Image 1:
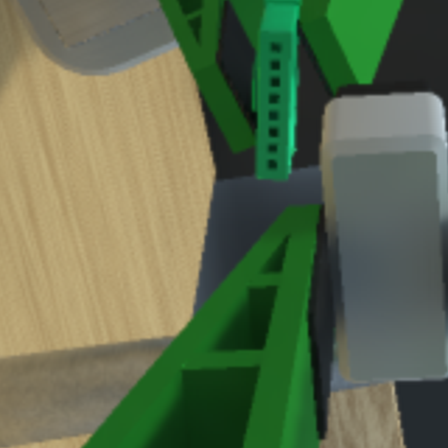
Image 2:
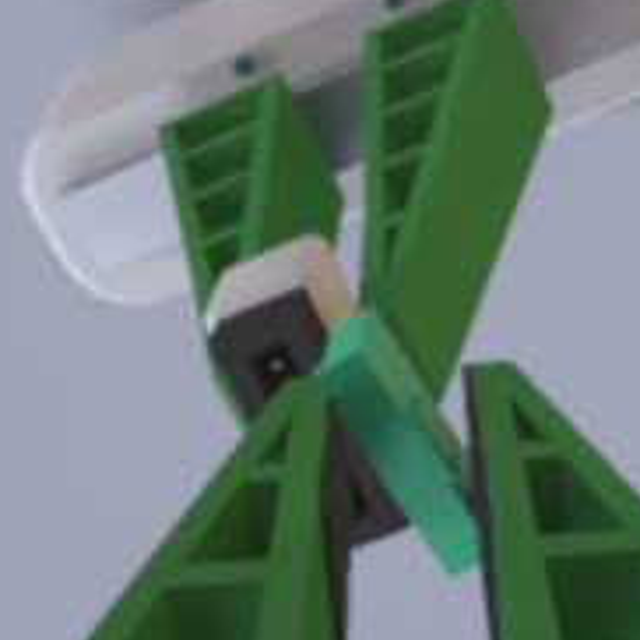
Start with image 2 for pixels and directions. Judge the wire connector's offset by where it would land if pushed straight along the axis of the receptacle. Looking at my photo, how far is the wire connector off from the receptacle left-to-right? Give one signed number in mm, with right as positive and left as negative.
+11.9 mm

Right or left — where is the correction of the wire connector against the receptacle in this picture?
Left

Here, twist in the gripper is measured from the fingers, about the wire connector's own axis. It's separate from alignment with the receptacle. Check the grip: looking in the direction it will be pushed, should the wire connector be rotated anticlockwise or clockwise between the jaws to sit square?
It should be rotated clockwise between the jaws.

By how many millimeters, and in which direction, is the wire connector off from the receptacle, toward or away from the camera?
15.7 mm toward the camera

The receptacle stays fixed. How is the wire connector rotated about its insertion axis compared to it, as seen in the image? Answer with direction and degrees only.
counterclockwise 7 degrees

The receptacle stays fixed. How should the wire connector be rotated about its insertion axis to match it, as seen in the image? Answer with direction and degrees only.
clockwise 7 degrees

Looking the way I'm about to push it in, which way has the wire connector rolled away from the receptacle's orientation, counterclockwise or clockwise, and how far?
Counterclockwise, 7°.
